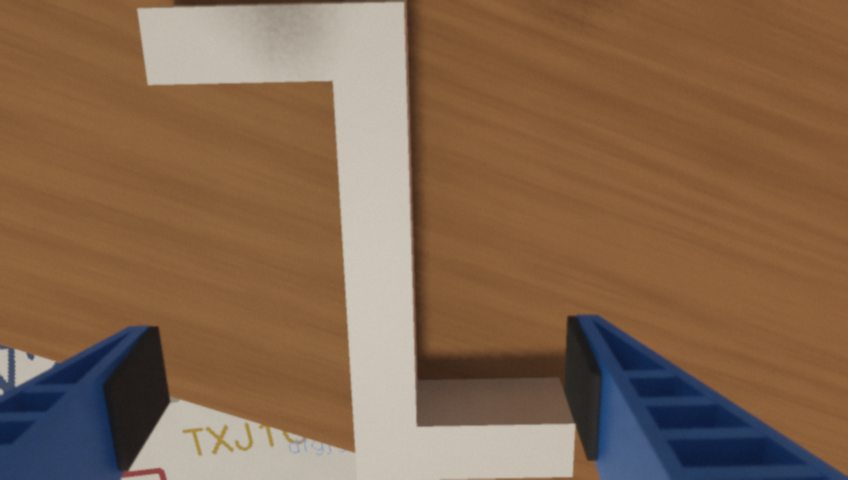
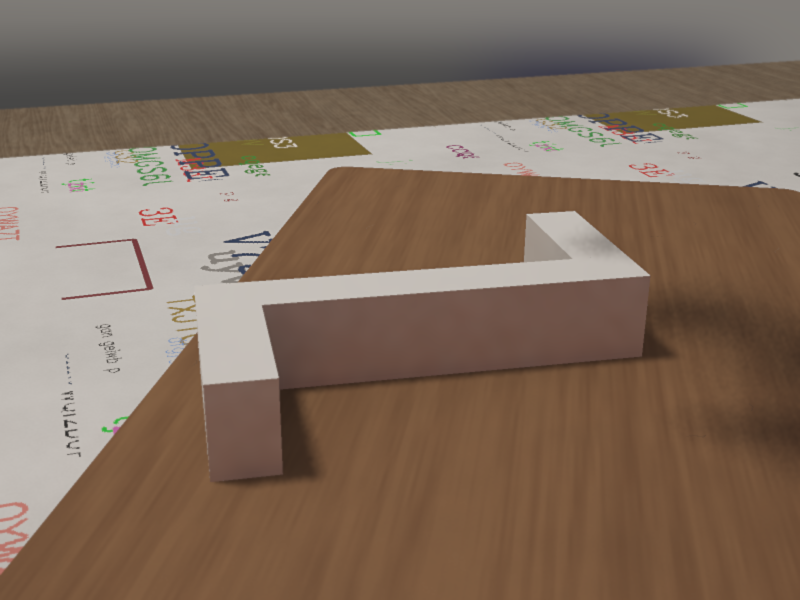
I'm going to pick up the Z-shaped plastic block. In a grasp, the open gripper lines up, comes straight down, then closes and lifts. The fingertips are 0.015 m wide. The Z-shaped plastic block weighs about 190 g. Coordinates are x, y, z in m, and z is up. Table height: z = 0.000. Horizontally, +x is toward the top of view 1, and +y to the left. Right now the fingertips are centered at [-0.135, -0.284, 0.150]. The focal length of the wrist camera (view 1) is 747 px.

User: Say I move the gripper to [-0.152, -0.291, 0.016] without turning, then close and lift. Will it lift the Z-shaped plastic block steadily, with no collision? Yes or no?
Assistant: Yes

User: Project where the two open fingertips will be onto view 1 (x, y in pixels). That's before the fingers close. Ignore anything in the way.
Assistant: [316, 226] and [515, 221]

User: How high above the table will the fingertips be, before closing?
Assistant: 0.016 m
